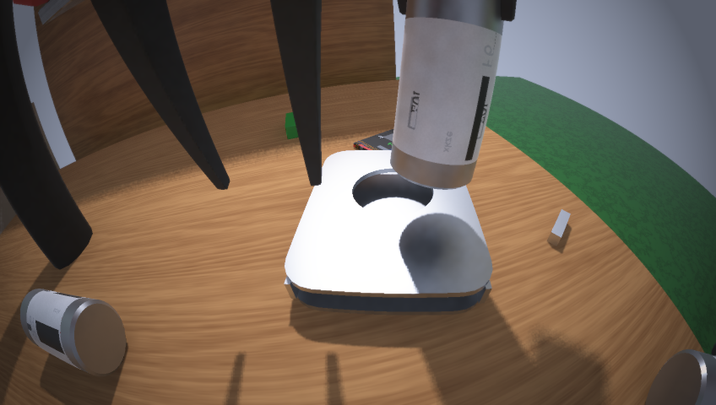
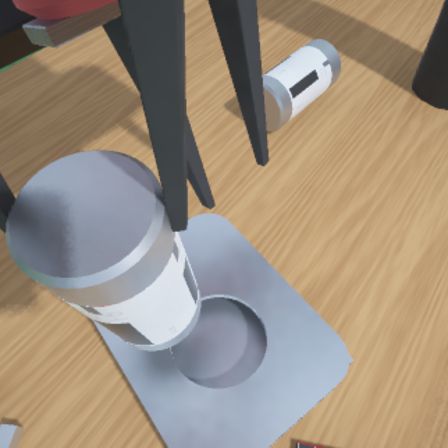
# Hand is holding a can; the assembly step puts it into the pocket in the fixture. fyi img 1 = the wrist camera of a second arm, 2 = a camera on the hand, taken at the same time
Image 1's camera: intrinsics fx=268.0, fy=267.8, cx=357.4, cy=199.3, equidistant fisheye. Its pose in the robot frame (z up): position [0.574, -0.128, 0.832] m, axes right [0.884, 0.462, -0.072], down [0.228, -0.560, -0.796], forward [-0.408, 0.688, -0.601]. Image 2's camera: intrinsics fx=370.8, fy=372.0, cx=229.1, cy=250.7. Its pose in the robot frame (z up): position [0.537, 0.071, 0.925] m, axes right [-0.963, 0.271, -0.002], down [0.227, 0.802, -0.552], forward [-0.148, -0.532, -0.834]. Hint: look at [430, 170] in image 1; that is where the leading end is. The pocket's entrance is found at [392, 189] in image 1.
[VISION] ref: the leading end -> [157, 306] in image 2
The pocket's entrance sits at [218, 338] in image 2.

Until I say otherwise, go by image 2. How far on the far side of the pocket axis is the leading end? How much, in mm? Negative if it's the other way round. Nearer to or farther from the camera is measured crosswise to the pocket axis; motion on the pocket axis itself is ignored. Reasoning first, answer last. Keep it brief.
Image 2: leading end at [157, 306], pocket at [218, 338]
Image 1: leading end at [430, 170], pocket at [392, 189]
Let g be the gap along the axis, d the offset away from image 2's camera, and s the offset to the right in image 2
s ≈ -26.1 mm
In image 2 it looks 17.3 mm out along the axis: 0.35 g + 0.92 d + 0.17 s = 17.3
In image 1 it looks 9.7 mm out along the axis: 0.82 g - 0.53 d + 0.21 s = 9.7
Solving: g = 27.1 mm, d = 13.3 mm
Answer: +13.3
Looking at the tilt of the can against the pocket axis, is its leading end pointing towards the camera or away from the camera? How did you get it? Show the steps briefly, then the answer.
Leading end at [157, 306]
50 mm back along its center line: [126, 265]
If it were straight, that would be at [134, 247]
The difference has a component of 14.9 px towards the camera
At about 2.27 px/mm, that's 14.9 / 2.27 = 6.6 mm
Its back end leans asin(6.6 / 50) = 8° that way, so its leading end points away from the camera
Answer: Away
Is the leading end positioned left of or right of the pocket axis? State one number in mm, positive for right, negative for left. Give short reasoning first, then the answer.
Leading end at [157, 306], pocket at [218, 338]
Gap along the axis ≈ 27.2 mm
Pushed straight in, it lands at [165, 327]
Its miss has a component of 49.3 px left
Scale that way ≈ 1.89 px/mm
Offset = 49.3 / 1.89 = 26.1 mm
Answer: -26.1
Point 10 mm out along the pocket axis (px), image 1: [392, 175]
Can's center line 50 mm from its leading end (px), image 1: [448, 71]
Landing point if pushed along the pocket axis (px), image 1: [426, 211]
